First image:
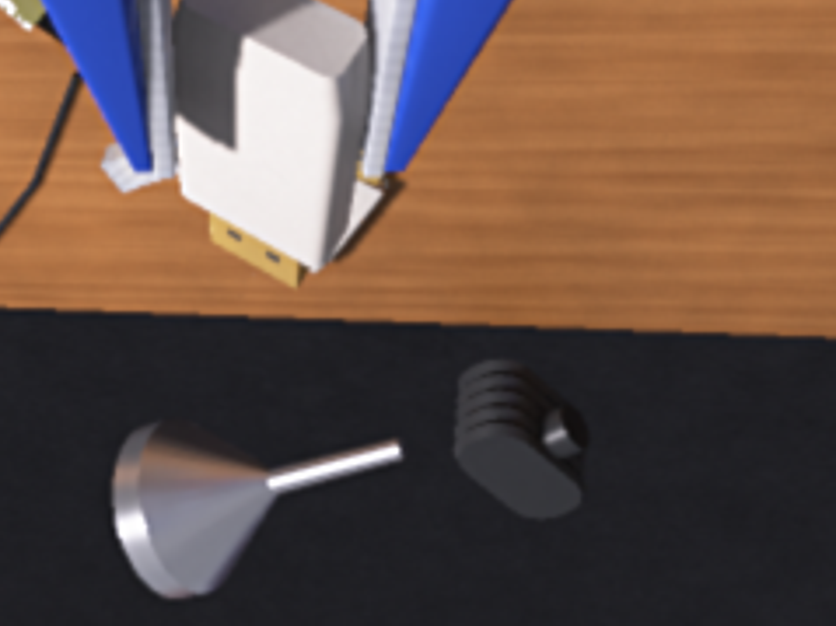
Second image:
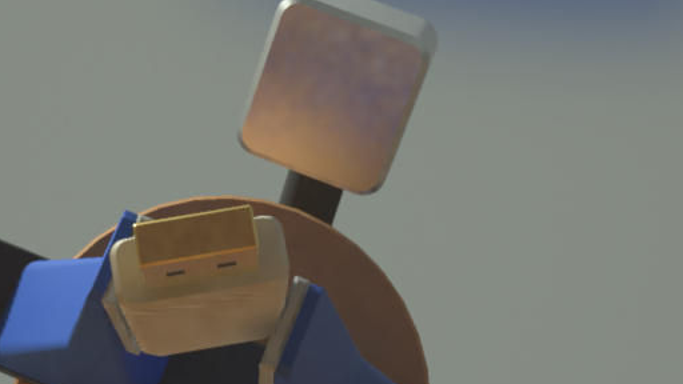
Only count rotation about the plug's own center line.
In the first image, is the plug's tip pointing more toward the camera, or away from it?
away

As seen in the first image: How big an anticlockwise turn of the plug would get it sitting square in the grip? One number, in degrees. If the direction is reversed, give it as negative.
32
